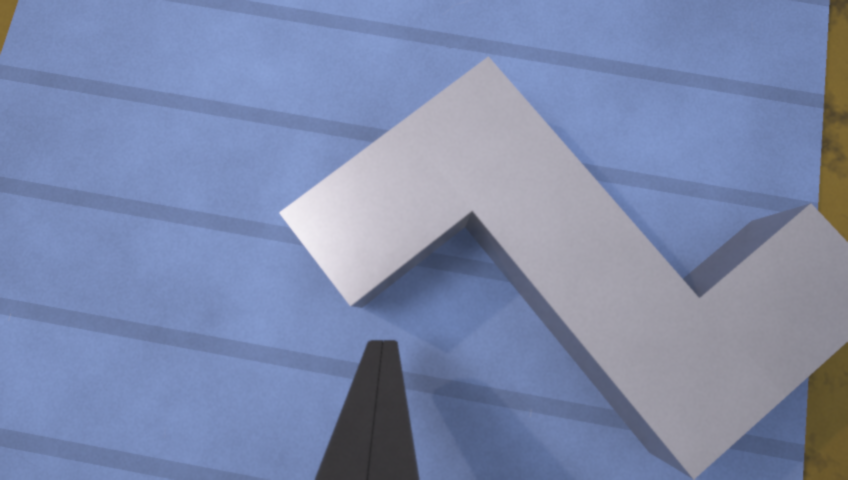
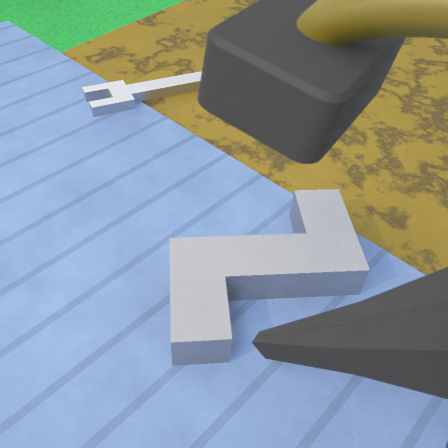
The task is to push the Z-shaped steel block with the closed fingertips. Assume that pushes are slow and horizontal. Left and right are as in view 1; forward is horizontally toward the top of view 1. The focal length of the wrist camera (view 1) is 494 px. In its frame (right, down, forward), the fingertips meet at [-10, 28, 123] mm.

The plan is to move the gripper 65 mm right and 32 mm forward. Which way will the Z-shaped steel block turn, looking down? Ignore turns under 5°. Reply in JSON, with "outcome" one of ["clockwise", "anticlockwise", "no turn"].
{"outcome": "no turn"}
